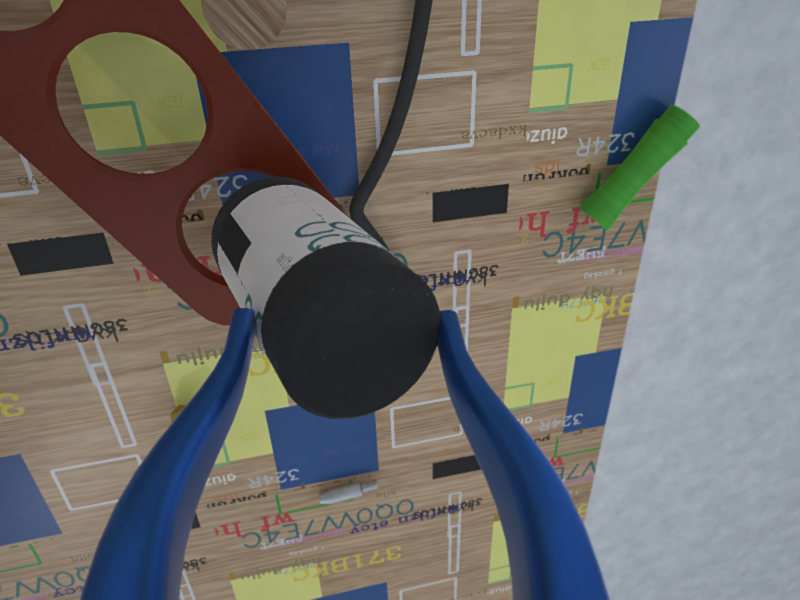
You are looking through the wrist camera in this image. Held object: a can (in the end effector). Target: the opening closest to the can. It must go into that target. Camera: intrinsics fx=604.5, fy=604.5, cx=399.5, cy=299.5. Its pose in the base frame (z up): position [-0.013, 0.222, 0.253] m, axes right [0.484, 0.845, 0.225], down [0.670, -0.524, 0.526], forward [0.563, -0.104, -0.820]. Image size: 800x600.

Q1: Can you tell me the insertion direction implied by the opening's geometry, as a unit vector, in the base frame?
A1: [0.00, 0.00, -1.00]

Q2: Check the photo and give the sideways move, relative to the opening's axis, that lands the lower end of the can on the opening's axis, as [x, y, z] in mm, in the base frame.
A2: [-1.3, -10.9, 0.0]

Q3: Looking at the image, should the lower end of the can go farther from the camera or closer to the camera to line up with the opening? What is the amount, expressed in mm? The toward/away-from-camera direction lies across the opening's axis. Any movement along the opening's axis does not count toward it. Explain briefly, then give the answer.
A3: Leading end at (273, 236), opening at (246, 231)
Gap along the axis ≈ 14.9 mm
Pushed straight in, it lands at (271, 219)
Its miss has a component of 11.2 px closer to the camera
Scale that way ≈ 2.37 px/mm
Offset = 11.2 / 2.37 = 4.7 mm
So: farther, 4.7 mm

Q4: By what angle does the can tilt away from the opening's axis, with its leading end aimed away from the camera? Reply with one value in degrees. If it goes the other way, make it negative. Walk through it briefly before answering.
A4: Leading end at (273, 236)
50 mm back along its center line: (319, 291)
If it were straight, that would be at (282, 309)
The difference has a component of 12.6 px closer to the camera
At about 2.83 px/mm, that's 12.6 / 2.83 = 4.5 mm
Its rear end leans asin(4.5 / 50) = 5° that way, so its leading end points farther from the camera
So: 5

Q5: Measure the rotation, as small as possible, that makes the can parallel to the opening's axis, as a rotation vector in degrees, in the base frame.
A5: [14, -3, 0]

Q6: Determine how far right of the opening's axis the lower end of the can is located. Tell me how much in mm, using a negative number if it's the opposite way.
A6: 9.9

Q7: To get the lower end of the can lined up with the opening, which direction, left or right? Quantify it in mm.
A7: left, 9.9 mm

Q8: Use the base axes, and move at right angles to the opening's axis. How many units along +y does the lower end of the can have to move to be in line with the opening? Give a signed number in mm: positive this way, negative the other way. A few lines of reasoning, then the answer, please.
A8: Move right ≈ -9.9 mm, along [0.54, 0.84, 0.00]
Move farther from the camera ≈ 4.8 mm, along [0.84, -0.54, 0.00]
y: -9.9 × 0.84 + 4.8 × -0.54 = -10.9 mm
So: -10.9
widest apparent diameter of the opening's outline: 126 px
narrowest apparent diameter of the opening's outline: 111 px
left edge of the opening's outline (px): (182, 235)
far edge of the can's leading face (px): (278, 286)
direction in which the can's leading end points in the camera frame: [-0.44, -0.42, 0.79]
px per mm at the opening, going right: 2.7
